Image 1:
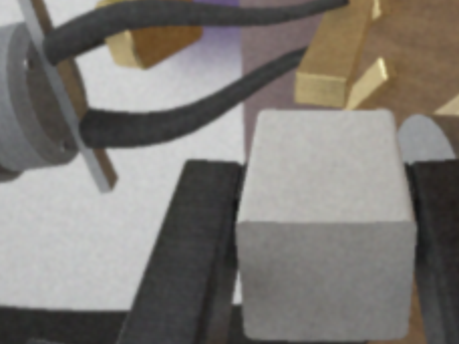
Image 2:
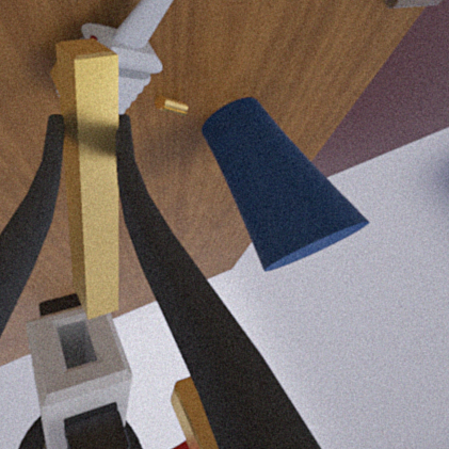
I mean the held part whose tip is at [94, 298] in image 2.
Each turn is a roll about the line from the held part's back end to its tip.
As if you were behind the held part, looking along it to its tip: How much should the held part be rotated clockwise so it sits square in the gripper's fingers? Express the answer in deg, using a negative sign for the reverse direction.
20
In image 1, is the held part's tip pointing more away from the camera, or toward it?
toward
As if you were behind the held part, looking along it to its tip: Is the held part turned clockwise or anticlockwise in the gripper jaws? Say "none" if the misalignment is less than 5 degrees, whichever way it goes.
anticlockwise
